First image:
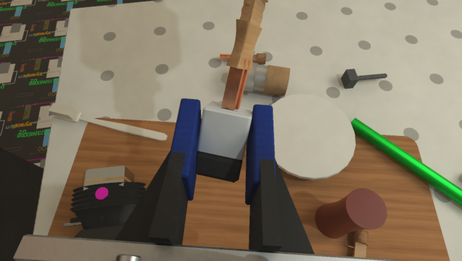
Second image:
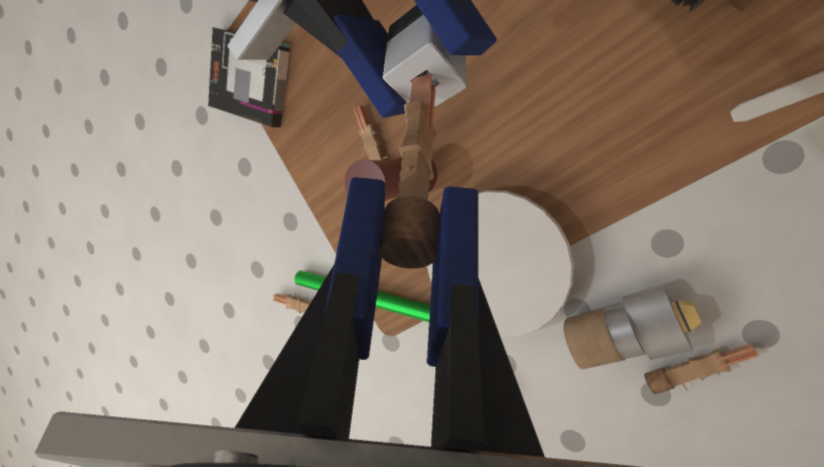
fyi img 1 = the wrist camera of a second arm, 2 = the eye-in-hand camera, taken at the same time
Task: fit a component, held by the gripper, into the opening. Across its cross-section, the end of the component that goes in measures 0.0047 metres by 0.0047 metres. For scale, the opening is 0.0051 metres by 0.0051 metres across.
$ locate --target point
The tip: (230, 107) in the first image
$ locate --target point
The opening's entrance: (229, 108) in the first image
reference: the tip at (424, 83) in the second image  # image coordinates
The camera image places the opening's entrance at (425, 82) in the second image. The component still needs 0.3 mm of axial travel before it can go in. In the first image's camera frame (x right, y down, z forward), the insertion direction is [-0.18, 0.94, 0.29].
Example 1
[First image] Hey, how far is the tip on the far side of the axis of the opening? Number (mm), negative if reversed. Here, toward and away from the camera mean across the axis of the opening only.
-0.2
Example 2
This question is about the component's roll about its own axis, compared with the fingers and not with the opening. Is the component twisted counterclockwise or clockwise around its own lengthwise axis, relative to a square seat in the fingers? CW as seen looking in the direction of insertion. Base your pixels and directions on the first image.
counterclockwise
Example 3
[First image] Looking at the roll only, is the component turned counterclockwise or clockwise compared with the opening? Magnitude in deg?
clockwise, 21 degrees
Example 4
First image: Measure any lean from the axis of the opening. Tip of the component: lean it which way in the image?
Right
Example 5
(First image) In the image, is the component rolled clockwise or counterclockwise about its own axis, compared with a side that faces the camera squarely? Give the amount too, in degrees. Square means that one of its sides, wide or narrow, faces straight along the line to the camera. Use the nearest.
Unclear from this view: somewhere between 38 degrees clockwise and 3 degrees clockwise. I'd look again from closer, or from another side.
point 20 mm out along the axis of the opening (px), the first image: (241, 47)
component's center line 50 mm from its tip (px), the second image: (408, 254)
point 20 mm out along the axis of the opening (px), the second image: (423, 138)
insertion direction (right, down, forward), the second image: [0.04, -0.82, 0.57]
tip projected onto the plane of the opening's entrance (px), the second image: (424, 82)
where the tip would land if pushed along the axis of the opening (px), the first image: (230, 108)
